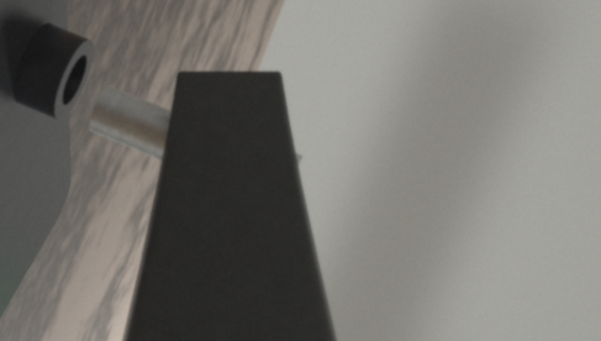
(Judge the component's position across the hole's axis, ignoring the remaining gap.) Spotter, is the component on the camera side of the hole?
Yes

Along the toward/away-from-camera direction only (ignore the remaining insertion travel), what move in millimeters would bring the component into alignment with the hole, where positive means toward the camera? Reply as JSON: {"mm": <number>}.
{"mm": -6}

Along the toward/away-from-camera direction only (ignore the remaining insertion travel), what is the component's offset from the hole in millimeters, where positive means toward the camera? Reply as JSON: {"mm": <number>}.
{"mm": 6}

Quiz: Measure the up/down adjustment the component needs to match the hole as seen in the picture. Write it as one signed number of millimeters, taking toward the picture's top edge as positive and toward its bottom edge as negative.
+2 mm

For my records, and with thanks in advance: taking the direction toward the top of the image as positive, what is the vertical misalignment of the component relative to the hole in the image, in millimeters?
-2 mm
